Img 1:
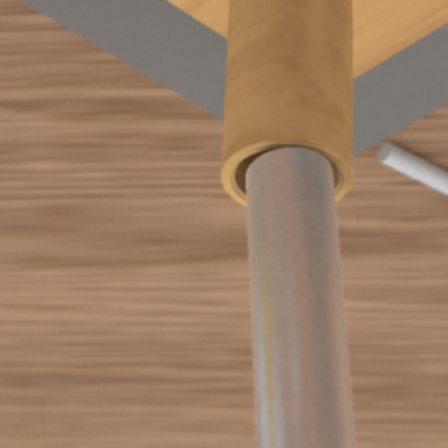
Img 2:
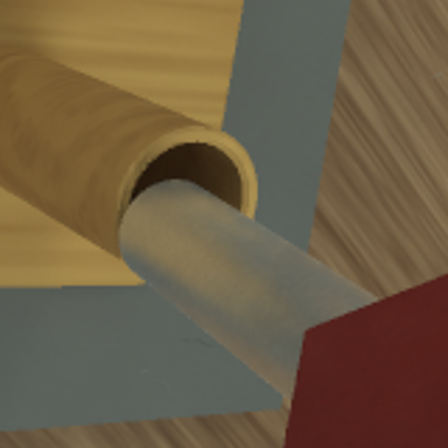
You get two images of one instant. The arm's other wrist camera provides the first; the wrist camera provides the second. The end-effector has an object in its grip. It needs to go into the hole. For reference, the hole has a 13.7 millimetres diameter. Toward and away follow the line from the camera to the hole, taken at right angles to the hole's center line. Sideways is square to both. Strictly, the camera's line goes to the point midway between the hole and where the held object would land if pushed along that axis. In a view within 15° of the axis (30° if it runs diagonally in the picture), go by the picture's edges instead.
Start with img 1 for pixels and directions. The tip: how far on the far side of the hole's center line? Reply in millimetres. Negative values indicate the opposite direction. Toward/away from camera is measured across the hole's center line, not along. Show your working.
Img 1: tip at (289, 176), hole at (286, 181)
Img 2: tip at (169, 230), hole at (189, 205)
Let g be the gap along the axis, d the offset away from img 1's camera, and s the offset to the right in img 1
s ≈ 0.3 mm
In img 1 it looks -0.6 mm out along the axis: 0.83 g + 0.56 d = -0.6
In img 2 it looks 3.3 mm across the axis (down is positive): -0.92 d - 0.4 s = 3.3
Solving: g = 1.8 mm, d = -3.7 mm
Answer: -3.7
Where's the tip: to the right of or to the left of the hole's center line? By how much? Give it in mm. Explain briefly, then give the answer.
Tip at (289, 176), hole at (286, 181)
Gap along the axis ≈ 1.8 mm
Pushed straight in, it lands at (289, 164)
Its miss has a component of 2.3 px right
Scale that way ≈ 7.71 px/mm
Offset = 2.3 / 7.71 = 0.3 mm
Answer: 0.3 mm right
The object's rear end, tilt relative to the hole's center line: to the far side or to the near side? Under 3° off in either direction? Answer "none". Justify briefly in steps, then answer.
If it were straight, the object would be seen about 56° from end-on
It's seen about 51° from end-on
Its rear end leans 56 - 51 = 5° to the near side, so its tip points to the far side
Answer: near side
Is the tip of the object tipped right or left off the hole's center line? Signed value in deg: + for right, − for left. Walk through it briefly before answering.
Tip at (289, 176)
30 mm back along its center line: (301, 378)
If it were straight, that would be at (284, 388)
The difference has a component of 16.9 px right
At about 8.56 px/mm, that's 16.9 / 8.56 = 2.0 mm
Its rear end leans asin(2.0 / 30) = 4° that way, so its tip points left
Answer: -4
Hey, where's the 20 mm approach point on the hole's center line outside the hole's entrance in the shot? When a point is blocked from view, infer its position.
(283, 315)
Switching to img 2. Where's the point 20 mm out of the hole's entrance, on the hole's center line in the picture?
(284, 253)
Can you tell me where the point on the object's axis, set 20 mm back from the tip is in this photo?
(244, 284)
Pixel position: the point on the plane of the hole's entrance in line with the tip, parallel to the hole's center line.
(162, 226)
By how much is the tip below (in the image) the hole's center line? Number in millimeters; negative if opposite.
3.4
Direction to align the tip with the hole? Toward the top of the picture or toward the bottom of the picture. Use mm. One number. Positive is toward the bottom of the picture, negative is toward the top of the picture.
-3.4
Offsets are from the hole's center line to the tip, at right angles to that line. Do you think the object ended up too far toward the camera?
Yes
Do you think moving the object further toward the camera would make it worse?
Yes
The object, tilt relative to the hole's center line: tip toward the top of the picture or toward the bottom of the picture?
up
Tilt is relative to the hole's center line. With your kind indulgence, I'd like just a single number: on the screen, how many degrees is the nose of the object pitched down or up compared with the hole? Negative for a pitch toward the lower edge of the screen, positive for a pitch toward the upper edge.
+3°
